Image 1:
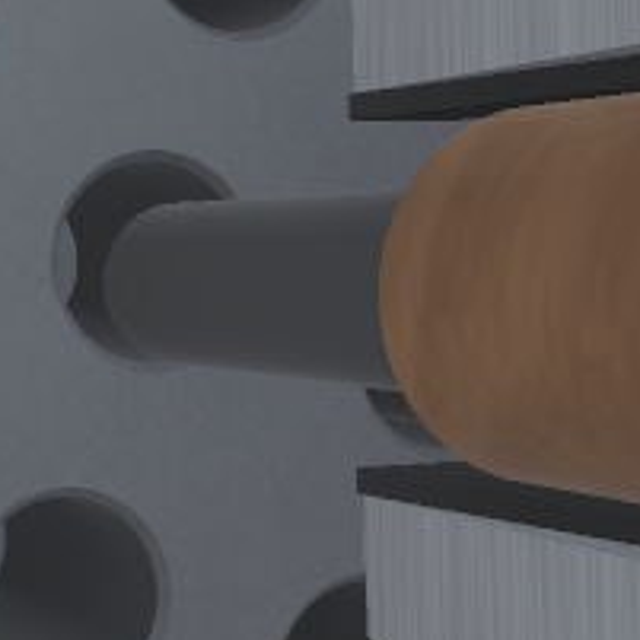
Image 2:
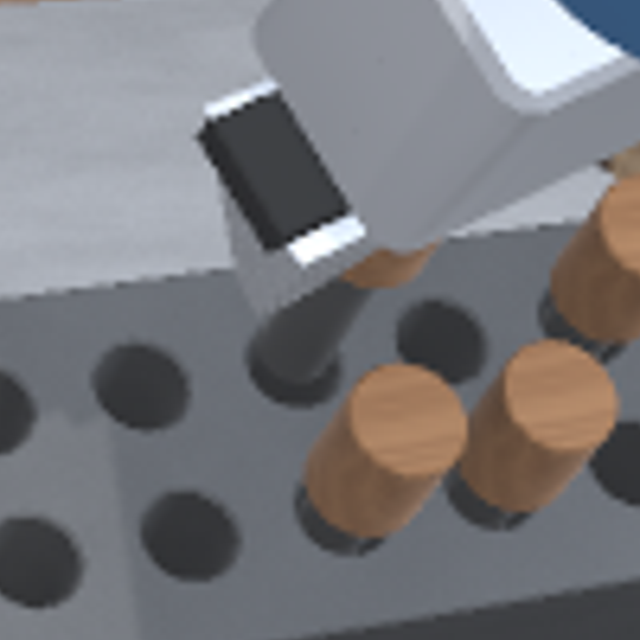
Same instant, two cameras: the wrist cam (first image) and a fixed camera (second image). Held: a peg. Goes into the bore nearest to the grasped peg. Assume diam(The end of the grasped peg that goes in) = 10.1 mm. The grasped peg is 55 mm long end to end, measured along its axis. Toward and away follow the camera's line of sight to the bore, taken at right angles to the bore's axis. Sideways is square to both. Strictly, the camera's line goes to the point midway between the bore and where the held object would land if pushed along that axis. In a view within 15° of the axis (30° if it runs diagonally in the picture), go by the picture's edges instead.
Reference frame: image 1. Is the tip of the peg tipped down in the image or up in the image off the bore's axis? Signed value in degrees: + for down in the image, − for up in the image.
0
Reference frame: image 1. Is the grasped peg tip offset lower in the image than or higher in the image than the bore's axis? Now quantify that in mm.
lower, 1 mm
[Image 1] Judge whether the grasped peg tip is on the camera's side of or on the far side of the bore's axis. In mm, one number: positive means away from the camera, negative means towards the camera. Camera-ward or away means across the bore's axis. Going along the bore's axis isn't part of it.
0
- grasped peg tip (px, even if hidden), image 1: (169, 283)
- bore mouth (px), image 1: (155, 261)
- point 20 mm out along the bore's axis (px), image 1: (326, 261)
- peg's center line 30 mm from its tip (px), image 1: (469, 292)
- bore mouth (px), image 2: (293, 362)
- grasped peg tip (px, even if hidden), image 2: (290, 353)
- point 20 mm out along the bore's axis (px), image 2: (337, 296)
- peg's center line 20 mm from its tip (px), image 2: (333, 287)
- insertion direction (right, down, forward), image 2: [-0.38, 0.40, 0.83]
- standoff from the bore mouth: 3 mm
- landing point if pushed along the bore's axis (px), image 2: (284, 363)
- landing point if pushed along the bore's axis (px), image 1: (148, 282)
